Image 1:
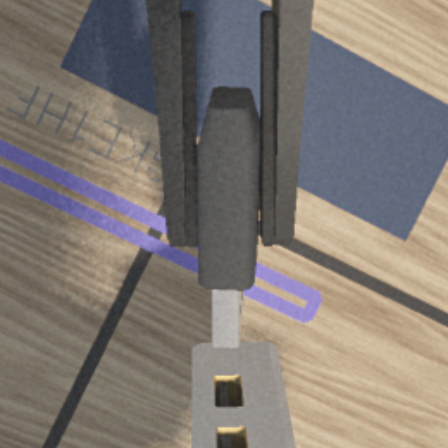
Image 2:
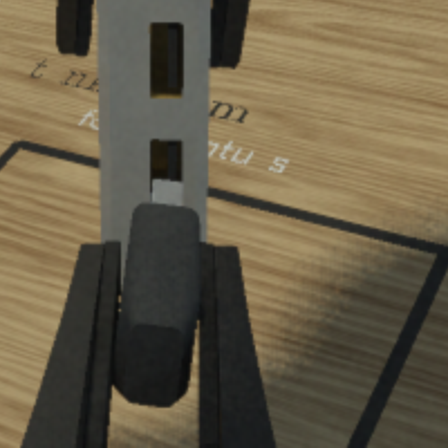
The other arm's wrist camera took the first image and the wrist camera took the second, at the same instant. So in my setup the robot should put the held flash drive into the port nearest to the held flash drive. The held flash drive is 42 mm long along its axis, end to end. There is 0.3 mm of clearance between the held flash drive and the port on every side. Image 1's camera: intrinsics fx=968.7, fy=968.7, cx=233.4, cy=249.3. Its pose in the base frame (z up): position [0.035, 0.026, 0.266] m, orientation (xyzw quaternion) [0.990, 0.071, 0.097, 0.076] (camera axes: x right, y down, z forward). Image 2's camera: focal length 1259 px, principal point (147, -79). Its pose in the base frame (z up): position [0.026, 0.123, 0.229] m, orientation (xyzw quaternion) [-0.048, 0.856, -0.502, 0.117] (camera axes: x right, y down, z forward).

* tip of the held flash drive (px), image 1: (228, 328)
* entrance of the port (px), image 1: (228, 390)
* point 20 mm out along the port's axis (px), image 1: (227, 284)
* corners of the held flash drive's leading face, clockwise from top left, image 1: (218, 309), (243, 310), (238, 349), (212, 347)
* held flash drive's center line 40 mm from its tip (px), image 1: (230, 110)
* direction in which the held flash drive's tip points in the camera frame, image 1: [-0.01, 0.87, 0.49]
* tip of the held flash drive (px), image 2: (164, 219)
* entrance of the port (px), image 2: (165, 175)
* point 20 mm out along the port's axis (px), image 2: (163, 252)
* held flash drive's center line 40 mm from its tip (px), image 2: (154, 356)
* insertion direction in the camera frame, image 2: [0.03, -0.35, 0.94]
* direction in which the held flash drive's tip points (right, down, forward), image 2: [0.04, -0.16, 0.99]
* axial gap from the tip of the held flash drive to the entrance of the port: 12 mm
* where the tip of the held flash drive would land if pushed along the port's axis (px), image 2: (165, 175)
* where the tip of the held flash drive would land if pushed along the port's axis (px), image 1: (228, 390)
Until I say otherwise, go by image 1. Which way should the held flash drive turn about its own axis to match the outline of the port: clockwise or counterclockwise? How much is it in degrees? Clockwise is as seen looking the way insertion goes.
counterclockwise, 6 degrees
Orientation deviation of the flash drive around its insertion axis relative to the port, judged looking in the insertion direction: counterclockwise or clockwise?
clockwise
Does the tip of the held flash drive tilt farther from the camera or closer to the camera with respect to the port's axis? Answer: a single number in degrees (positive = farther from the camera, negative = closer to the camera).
11
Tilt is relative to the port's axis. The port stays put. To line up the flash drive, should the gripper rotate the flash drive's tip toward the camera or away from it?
Rotate the tip 11° toward the camera.
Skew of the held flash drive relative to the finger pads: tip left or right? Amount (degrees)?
0 degrees
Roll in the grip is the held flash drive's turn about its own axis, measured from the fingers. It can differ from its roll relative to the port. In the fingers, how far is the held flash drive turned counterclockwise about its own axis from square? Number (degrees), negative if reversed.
-6
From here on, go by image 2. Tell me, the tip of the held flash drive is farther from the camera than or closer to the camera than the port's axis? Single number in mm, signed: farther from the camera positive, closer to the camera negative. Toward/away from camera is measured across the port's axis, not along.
0
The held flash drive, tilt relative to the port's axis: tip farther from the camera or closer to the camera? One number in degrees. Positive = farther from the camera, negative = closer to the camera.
11
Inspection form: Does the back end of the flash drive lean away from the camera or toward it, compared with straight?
The back end leans 11° toward the camera.
